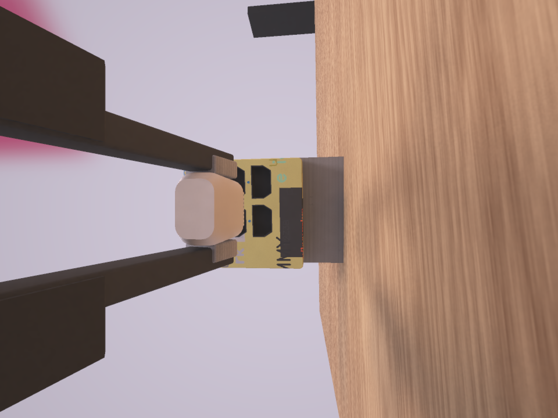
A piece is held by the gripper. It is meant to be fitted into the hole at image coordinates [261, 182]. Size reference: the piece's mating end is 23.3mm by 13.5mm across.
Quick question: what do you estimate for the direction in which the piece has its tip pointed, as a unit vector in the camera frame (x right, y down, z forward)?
[0.10, 0.00, 1.00]

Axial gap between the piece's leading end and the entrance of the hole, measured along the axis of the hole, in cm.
Unclear when looking along the axis: probably 5.80 to 8.00 cm. A look from the side would settle it.

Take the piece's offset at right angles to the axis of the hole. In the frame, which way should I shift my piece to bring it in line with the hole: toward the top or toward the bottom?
top

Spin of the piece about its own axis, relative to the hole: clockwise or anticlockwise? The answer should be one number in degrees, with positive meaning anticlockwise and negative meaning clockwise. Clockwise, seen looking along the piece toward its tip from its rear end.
-1

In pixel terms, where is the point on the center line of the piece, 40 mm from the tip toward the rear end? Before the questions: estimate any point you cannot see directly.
(201, 209)

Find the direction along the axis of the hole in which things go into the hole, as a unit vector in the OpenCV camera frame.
[0.10, -0.09, 0.99]

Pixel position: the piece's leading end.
(231, 209)

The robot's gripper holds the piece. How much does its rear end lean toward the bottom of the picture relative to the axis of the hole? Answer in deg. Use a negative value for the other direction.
-5

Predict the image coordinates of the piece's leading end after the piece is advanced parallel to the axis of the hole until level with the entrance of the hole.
(257, 200)
